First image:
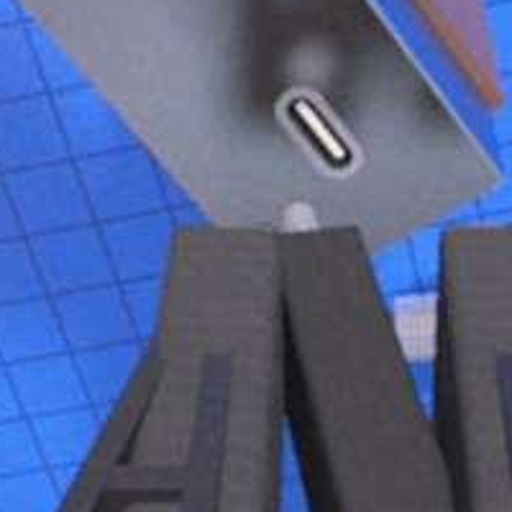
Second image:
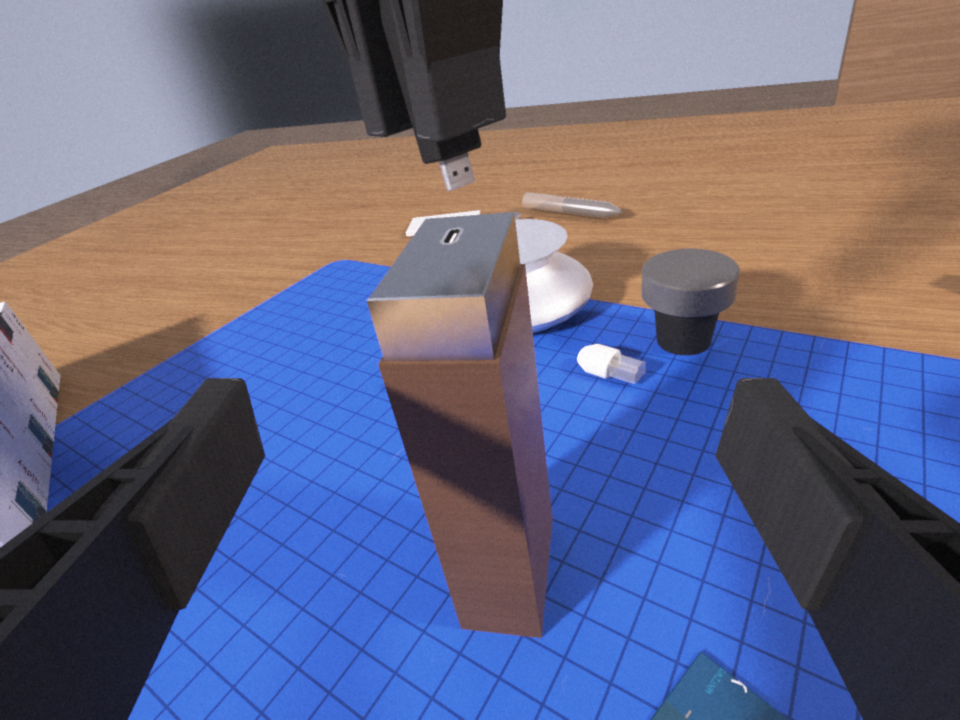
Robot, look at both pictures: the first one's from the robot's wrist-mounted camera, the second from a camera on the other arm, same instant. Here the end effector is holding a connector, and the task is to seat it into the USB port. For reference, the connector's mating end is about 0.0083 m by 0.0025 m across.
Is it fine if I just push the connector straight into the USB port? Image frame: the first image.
No. Swing the connector's back end 11 degrees to the left, pivoting on its leading end. Roll it 35 degrees anticlockwise, as seen from its back end. Shift the connector 0.0016 m to the right and 0.0042 m toward the viewer. Then push it straight in.
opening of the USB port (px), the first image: [319, 134]
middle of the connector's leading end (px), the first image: [298, 242]
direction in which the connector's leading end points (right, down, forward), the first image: [-0.19, -0.52, 0.83]
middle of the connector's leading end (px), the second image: [461, 186]
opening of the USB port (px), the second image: [452, 235]
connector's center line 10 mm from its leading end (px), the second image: [449, 142]
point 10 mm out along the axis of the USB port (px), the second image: [444, 196]
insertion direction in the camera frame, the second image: [0.14, 0.82, 0.56]
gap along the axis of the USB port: 0.0113 m
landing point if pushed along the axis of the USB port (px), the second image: [468, 231]
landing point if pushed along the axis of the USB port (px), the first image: [301, 173]
